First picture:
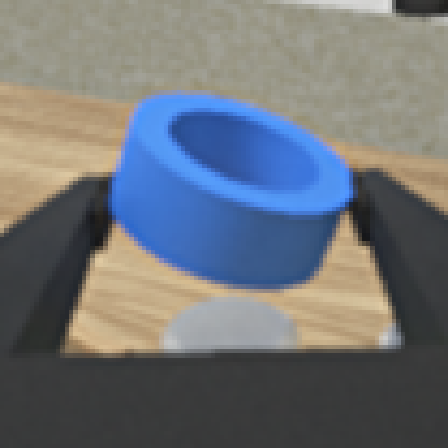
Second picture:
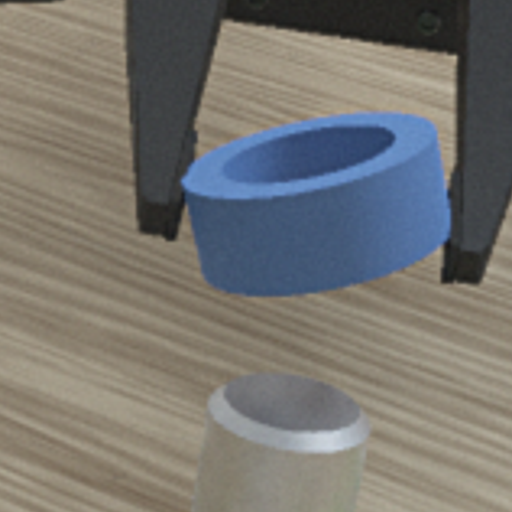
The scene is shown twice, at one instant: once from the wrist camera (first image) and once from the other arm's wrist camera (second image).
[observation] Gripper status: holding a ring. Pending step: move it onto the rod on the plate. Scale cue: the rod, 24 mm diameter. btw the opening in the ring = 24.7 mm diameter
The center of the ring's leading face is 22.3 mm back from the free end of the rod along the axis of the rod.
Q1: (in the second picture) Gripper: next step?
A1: Swing the ring's tail end 20° right, pivoting on its leading end. Move the ring 1.1 mm left and 3.8 mm closer to the camera. Then push it straight on.
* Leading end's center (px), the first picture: [217, 224]
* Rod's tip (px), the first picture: [229, 327]
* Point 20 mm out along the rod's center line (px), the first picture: [225, 226]
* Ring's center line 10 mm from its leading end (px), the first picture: [237, 171]
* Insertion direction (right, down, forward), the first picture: [0.03, 0.88, 0.48]
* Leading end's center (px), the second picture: [326, 249]
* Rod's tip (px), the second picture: [291, 401]
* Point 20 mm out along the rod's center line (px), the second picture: [314, 272]
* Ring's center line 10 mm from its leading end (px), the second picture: [313, 181]
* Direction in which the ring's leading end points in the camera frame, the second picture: [0.21, 0.89, 0.40]
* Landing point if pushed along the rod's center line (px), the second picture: [301, 392]
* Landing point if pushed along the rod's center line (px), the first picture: [222, 339]

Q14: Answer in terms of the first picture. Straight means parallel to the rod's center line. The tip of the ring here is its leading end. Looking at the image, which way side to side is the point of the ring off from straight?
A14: Left

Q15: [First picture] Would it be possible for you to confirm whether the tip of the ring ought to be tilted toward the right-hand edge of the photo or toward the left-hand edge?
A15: It ought to be tilted toward the right-hand edge.
